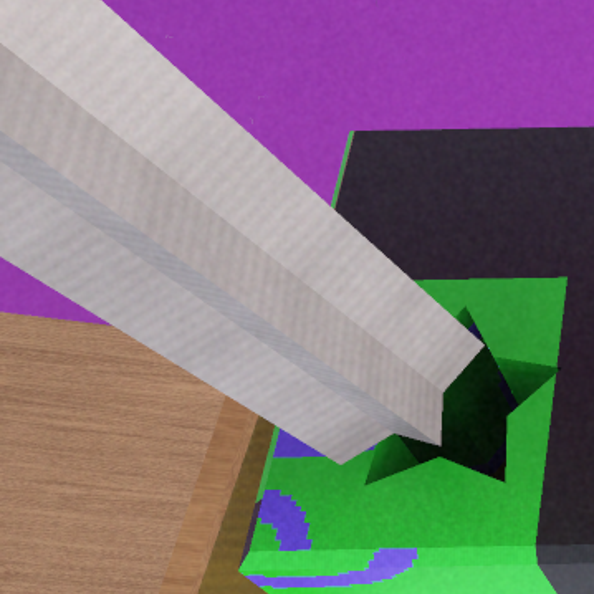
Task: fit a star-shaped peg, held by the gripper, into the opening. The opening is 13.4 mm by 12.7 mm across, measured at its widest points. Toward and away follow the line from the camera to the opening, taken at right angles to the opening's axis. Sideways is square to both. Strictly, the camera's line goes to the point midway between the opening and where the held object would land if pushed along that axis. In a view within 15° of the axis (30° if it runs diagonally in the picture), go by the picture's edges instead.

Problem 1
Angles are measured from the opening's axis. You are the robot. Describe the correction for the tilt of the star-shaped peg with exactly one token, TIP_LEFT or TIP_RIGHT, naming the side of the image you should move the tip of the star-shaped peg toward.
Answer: TIP_LEFT
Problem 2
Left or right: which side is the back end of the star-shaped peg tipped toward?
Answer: Left
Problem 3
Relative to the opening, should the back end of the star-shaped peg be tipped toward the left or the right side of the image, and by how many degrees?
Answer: Toward the right side, 14 degrees
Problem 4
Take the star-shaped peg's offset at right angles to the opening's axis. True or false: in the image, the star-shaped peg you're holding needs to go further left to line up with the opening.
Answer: False
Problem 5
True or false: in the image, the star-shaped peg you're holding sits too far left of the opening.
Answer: True
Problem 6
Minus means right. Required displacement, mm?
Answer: -1.7 mm
